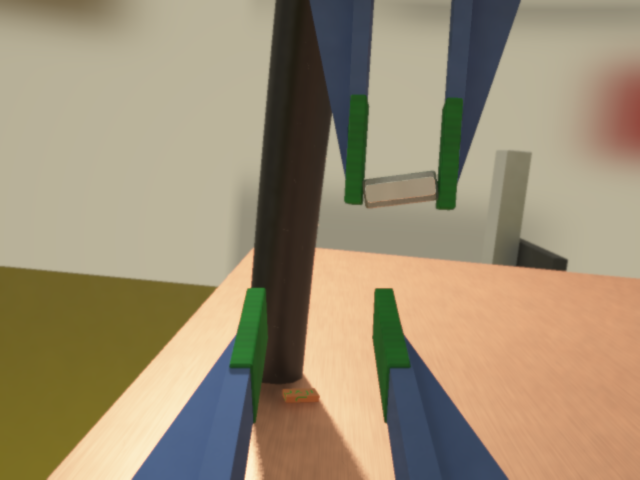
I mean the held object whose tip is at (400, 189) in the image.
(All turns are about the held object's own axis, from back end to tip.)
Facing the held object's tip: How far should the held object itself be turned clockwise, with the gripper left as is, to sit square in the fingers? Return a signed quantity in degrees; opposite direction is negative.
10
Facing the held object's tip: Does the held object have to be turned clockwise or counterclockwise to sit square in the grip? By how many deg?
10° clockwise
